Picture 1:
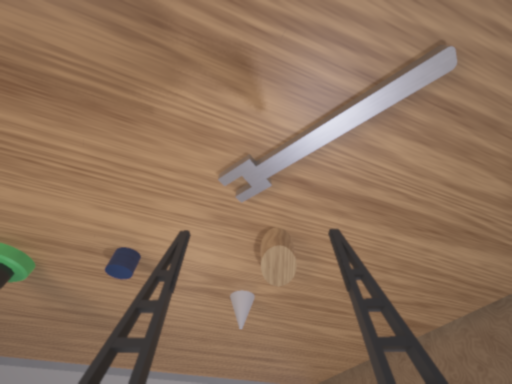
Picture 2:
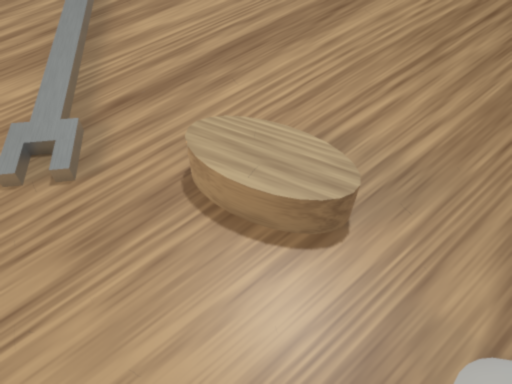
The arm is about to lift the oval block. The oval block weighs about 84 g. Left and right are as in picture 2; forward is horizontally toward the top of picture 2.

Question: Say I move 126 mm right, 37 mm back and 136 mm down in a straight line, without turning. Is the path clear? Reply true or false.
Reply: false
